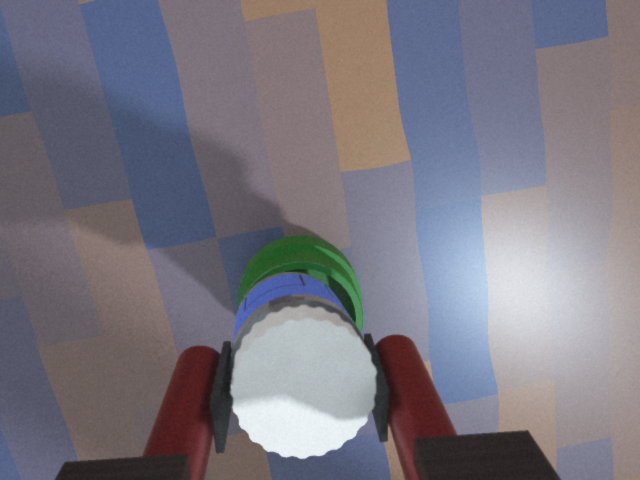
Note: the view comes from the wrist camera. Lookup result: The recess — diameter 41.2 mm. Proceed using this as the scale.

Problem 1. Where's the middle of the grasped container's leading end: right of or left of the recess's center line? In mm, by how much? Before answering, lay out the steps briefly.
Leading end at (289, 323), recess at (301, 321)
Gap along the axis ≈ 4.1 mm
Pushed straight in, it lands at (289, 318)
Its miss has a component of 11.4 px left
Scale that way ≈ 2.69 px/mm
Offset = 11.4 / 2.69 = 4.2 mm
=> left, 4.2 mm

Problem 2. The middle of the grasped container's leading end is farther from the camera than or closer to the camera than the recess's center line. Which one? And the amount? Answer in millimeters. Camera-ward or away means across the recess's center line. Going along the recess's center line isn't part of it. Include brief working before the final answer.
Leading end at (289, 323), recess at (301, 321)
Gap along the axis ≈ 4.1 mm
Pushed straight in, it lands at (289, 318)
Its miss has a component of 3.4 px closer to the camera
Scale that way ≈ 2.48 px/mm
Offset = 3.4 / 2.48 = 1.4 mm
=> closer, 1.4 mm

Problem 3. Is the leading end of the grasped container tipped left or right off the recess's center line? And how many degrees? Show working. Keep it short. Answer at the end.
Leading end at (289, 323)
50 mm back along its center line: (303, 381)
If it were straight, that would be at (290, 403)
The difference has a component of 14.2 px right
At about 3.84 px/mm, that's 14.2 / 3.84 = 3.7 mm
Its tail end leans asin(3.7 / 50) = 4° that way, so its leading end points left
=> left, 4°

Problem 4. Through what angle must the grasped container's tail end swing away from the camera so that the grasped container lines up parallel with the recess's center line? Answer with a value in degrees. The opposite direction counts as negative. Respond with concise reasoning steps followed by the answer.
Leading end at (289, 323)
50 mm back along its center line: (303, 381)
If it were straight, that would be at (290, 403)
The difference has a component of 20.1 px closer to the camera
At about 3.39 px/mm, that's 20.1 / 3.39 = 5.9 mm
Its tail end leans asin(5.9 / 50) = 7° that way, so its leading end points farther from the camera
=> 7

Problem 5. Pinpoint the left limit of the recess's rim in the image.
(245, 323)

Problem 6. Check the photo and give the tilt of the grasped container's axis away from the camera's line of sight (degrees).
18°

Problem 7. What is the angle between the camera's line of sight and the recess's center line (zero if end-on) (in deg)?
24°

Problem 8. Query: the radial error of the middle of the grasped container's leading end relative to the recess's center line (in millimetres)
4.5 mm
